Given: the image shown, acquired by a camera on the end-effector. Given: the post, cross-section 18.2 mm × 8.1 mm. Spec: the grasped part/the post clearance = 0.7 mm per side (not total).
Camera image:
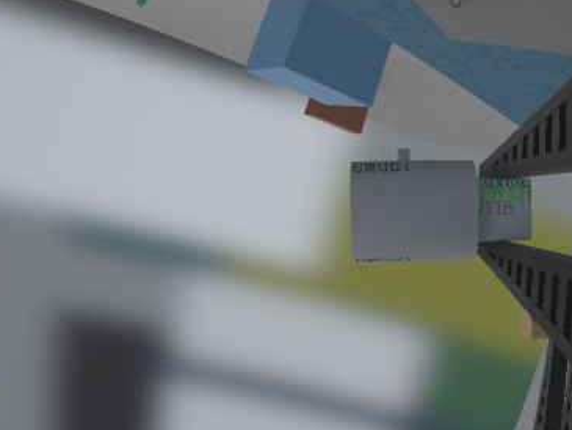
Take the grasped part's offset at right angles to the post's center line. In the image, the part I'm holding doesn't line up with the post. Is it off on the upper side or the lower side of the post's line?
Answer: upper
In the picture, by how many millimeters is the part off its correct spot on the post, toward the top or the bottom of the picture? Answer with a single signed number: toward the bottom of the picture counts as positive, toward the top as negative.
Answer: -34.2 mm
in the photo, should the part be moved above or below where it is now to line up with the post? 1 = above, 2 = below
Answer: 2
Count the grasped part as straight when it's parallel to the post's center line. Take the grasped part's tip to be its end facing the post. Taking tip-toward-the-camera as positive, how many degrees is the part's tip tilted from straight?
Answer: -5 degrees
